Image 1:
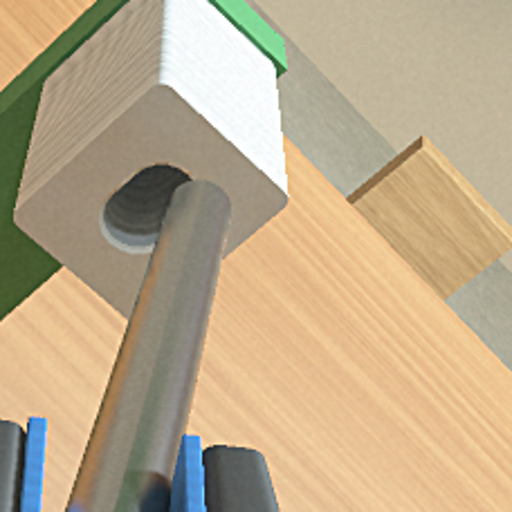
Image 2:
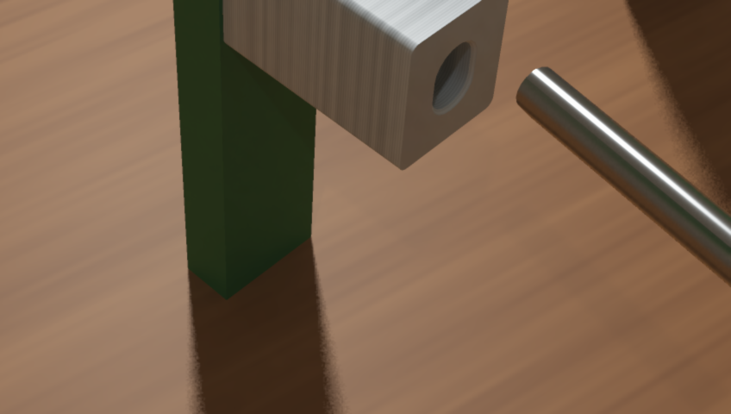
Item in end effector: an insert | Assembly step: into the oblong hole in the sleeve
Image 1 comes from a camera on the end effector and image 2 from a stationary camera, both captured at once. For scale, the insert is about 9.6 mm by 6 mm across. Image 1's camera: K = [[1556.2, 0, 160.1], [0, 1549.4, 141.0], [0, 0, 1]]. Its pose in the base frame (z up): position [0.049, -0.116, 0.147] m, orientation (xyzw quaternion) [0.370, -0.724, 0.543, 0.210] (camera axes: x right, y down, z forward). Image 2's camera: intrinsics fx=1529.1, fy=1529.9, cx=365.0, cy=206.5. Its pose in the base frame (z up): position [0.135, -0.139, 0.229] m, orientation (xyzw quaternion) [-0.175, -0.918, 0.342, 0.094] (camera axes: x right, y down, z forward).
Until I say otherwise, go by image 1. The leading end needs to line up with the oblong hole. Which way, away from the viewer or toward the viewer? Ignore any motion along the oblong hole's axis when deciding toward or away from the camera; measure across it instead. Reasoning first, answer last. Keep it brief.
Image 1: leading end at (196, 227), oblong hole at (149, 208)
Image 2: leading end at (539, 92), oblong hole at (454, 78)
Let g be the gap along the axis, d the offset away from image 1's camera, and s the offset to the right in image 1
s ≈ 4.7 mm
In image 1 it looks 1.5 mm out along the axis: 0.47 g + 0.88 d - 0.03 s = 1.5
In image 2 it looks 9.9 mm out along the axis: 0.9 g + 0.43 d - 0.02 s = 9.9
Solving: g = 13.7 mm, d = -5.5 mm
Answer: Away

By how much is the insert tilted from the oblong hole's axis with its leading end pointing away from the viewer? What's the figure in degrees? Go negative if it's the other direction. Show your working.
If it were straight, the insert would be seen about 29° from end-on
It's seen about 20° from end-on
Its tail end leans 29 - 20 = 9° toward the viewer, so its leading end points away from the viewer
Answer: +9

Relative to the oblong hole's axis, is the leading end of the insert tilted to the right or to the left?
Right

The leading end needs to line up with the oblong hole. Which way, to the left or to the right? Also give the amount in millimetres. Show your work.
Leading end at (196, 227), oblong hole at (149, 208)
Gap along the axis ≈ 13.6 mm
Pushed straight in, it lands at (197, 163)
Its miss has a component of 45.3 px to the right
Scale that way ≈ 9.66 px/mm
Offset = 45.3 / 9.66 = 4.7 mm
Answer: Left, 4.7 mm

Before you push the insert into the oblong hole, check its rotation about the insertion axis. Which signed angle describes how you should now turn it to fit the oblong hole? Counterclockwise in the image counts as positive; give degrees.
-36°

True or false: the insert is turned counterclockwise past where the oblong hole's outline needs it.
True

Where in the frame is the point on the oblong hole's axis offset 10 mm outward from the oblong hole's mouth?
(146, 256)

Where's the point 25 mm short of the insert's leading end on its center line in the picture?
(169, 328)

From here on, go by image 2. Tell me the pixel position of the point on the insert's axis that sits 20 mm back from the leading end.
(651, 184)

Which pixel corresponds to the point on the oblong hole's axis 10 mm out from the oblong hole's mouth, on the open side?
(512, 117)

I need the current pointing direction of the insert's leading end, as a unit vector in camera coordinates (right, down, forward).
[-0.59, -0.58, 0.56]

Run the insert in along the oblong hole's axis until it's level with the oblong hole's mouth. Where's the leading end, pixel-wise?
(458, 38)
